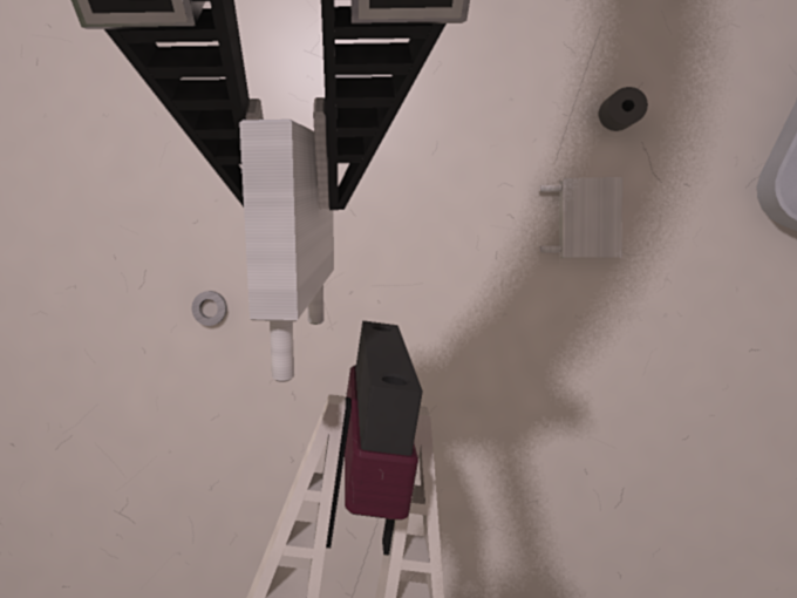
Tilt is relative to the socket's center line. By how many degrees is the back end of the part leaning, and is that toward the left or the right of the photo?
8.3°, toward the left.
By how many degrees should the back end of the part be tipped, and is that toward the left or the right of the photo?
8.3°, toward the right.
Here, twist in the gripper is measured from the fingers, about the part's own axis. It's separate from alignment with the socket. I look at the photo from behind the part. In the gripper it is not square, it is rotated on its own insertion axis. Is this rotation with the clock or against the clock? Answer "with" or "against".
with
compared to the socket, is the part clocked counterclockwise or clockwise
clockwise
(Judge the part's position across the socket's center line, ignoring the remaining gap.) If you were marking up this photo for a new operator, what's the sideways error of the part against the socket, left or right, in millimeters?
Left, 19.5 mm
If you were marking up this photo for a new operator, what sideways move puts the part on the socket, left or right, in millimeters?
Right, 19.5 mm
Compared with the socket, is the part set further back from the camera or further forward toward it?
Further forward
